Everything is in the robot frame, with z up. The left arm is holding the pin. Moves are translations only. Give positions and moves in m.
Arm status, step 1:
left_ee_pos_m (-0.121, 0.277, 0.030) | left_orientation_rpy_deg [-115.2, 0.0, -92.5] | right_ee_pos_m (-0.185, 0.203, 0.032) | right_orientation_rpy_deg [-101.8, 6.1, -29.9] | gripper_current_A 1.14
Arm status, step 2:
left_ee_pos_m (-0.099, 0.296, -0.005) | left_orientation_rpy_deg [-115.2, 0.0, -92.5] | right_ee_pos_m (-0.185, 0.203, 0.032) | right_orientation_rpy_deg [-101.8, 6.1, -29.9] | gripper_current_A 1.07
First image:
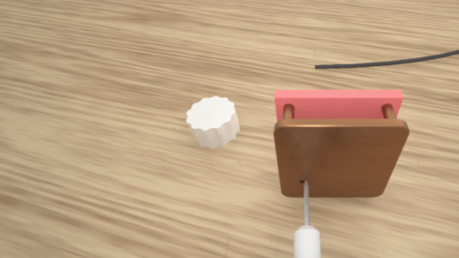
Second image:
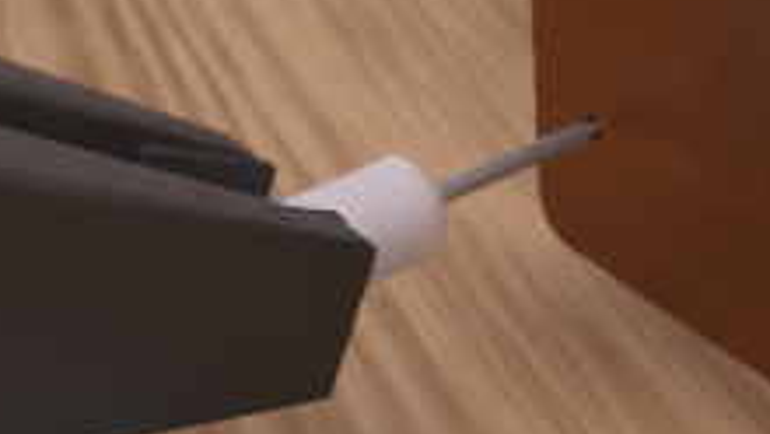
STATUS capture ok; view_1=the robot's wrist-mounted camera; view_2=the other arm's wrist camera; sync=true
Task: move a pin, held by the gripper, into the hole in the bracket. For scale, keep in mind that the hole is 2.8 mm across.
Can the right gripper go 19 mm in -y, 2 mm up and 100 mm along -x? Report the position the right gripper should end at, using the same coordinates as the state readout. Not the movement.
(-0.285, 0.184, 0.034)
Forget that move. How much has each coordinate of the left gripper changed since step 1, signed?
(0.022, 0.019, -0.035)
